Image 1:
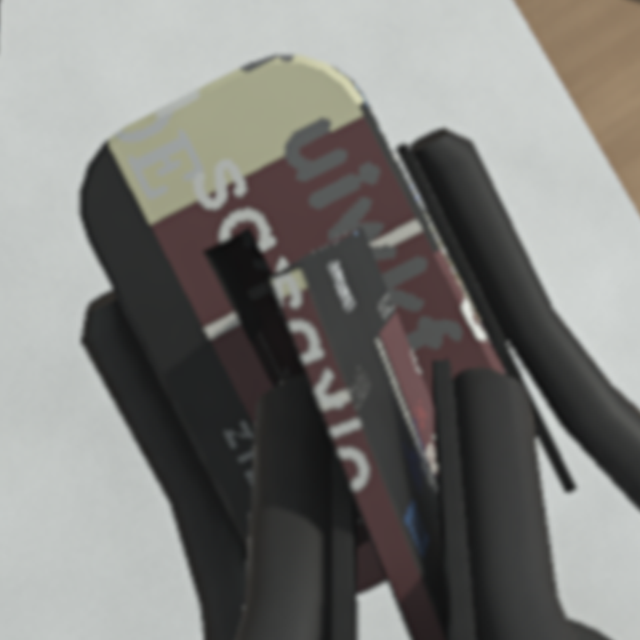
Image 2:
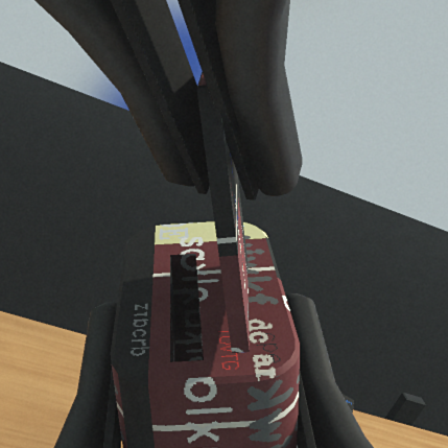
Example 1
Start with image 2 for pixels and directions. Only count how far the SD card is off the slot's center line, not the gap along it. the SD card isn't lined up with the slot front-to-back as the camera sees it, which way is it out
forward, toward the camera
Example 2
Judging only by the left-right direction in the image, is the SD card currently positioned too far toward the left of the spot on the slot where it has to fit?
No
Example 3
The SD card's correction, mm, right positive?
-7.7 mm
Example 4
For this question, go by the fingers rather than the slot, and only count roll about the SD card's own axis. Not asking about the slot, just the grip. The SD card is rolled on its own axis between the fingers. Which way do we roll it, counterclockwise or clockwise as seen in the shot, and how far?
Clockwise, 19°
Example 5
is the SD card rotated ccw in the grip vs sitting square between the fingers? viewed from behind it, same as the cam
yes
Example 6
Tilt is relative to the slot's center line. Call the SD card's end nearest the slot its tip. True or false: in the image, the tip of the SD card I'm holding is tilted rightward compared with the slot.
True
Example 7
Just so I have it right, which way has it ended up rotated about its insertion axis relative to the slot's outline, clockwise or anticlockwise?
Clockwise
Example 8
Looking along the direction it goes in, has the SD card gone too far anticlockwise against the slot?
No
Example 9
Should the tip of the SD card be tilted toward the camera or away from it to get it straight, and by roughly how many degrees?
Away from the camera, 4°
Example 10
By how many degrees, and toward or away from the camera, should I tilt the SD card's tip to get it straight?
4 degrees, away from the camera.
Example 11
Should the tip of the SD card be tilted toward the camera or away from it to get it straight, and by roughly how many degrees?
Away from the camera, 4°
